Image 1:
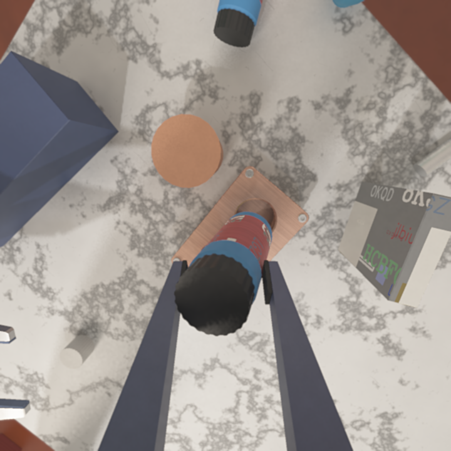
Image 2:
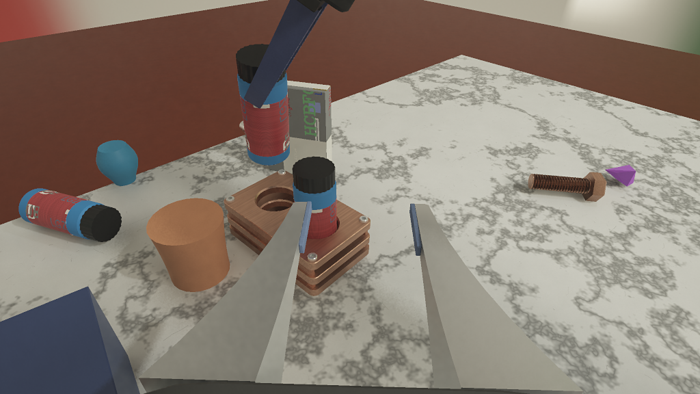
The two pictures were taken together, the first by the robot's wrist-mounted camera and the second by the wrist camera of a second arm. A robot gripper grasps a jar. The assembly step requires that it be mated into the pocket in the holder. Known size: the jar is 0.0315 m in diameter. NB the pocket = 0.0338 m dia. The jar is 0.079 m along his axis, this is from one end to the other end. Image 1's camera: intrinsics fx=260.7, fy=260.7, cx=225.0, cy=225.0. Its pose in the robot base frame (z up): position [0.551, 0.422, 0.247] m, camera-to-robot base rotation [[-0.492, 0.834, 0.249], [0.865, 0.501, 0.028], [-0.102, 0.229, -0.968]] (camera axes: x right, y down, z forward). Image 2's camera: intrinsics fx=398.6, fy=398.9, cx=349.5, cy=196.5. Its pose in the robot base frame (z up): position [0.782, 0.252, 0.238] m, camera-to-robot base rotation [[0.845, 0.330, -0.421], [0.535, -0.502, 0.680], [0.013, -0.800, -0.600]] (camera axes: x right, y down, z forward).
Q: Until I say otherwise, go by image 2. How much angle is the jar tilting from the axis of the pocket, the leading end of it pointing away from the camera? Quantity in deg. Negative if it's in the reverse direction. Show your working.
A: If it were straight, the jar would be seen about 60° from end-on
It's seen about 50° from end-on
Its rear end leans 60 - 50 = 10° nearer to the camera, so its leading end points further from the camera
=> 10

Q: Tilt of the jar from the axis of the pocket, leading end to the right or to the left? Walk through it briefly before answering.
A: Leading end at (269, 153)
50 mm back along its center line: (264, 96)
If it were straight, that would be at (261, 90)
The difference has a component of 2.2 px to the right
At about 1.5 px/mm, that's 2.2 / 1.5 = 1.5 mm
Its rear end leans asin(1.5 / 50) = 2° that way, so its leading end points to the left
=> left

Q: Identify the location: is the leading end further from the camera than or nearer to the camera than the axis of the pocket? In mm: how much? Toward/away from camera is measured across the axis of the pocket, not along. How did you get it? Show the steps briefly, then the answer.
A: Image 2: leading end at (269, 153), pocket at (276, 197)
Image 1: leading end at (248, 234), pocket at (255, 219)
Let g be the gap along the axis, d the offset away from image 2's camera, and s the offset to the right in image 2
s ≈ -1.4 mm
In image 2 it looks 34.5 mm out along the axis: 0.8 g + 0.59 d = 34.5
In image 1 it looks -4.7 mm across the axis (right is positive): 0.98 d + 0.2 s = -4.7
Solving: g = 46.5 mm, d = -4.5 mm
=> 4.5 mm nearer

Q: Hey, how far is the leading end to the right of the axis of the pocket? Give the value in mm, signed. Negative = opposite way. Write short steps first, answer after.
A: Leading end at (269, 153), pocket at (276, 197)
Gap along the axis ≈ 46.2 mm
Pushed straight in, it lands at (275, 201)
Its miss has a component of 1.7 px to the left
Scale that way ≈ 1.21 px/mm
Offset = 1.7 / 1.21 = 1.4 mm
=> -1.4

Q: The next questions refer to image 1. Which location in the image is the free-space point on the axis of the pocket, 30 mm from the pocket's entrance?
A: (255, 228)

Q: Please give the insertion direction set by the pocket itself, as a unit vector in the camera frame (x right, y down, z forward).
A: [0.10, -0.23, 0.97]

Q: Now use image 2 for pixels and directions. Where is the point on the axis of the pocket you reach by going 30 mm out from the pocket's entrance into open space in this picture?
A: (272, 167)

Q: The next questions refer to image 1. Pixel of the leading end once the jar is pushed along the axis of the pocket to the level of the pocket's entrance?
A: (249, 219)

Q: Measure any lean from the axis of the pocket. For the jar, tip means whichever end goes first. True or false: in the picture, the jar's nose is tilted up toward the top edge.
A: True

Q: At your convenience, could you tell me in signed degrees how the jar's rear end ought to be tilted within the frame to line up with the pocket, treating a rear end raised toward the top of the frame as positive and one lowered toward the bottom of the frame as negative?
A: +4°
